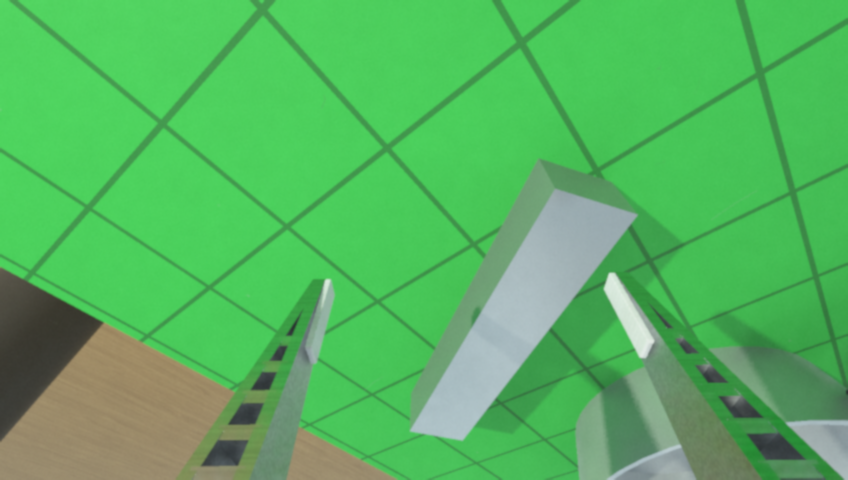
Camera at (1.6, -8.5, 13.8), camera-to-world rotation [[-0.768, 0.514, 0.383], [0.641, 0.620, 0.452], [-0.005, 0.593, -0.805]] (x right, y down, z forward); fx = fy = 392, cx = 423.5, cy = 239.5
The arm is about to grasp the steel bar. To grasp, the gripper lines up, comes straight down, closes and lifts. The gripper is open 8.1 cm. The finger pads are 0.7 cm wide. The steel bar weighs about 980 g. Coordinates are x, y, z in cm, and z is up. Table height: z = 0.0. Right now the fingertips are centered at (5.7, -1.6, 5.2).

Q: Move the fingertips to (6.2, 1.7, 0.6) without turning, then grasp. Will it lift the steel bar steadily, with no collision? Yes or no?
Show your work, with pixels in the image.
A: Open fingertips: (400, 262) and (587, 257)
Their height above the table: 0.6 cm
Way in: clear.
The fingers overlap it by 1.8 cm from their tips.
Width at the pads: 3.3 cm
Once gripped, the pads press on it about 15° from head-on.
Weight: about 980 g
Center of mass: (492, 328), 4.0 cm horizontally from the middle of where it's gripped
That's more twist than the pads can resist.
Answer: No

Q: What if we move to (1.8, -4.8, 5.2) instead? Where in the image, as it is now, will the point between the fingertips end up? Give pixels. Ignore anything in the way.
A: (525, 116)

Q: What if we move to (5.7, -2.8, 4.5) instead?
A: (443, 246)
